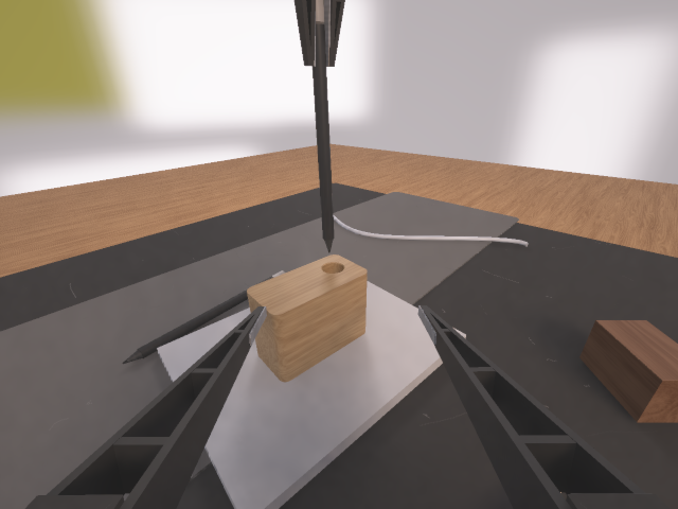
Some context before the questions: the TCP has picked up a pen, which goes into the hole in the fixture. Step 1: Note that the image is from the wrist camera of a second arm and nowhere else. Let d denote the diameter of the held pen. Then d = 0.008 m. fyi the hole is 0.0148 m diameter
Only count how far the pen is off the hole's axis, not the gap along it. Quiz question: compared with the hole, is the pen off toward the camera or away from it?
Away from it

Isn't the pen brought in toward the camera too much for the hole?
No

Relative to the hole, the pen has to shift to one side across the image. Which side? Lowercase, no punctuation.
right

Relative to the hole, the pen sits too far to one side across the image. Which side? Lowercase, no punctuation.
left

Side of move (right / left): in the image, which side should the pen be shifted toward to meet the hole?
Right
